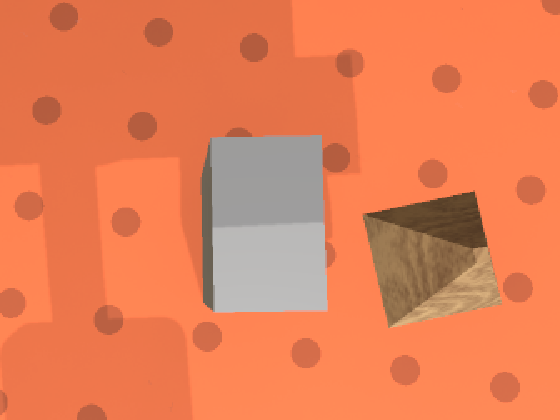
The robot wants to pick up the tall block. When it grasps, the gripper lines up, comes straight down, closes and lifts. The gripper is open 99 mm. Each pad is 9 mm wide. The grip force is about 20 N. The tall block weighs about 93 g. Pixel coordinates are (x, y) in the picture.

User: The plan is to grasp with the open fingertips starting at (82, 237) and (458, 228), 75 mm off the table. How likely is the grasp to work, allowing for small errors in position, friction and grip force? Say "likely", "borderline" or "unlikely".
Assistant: borderline
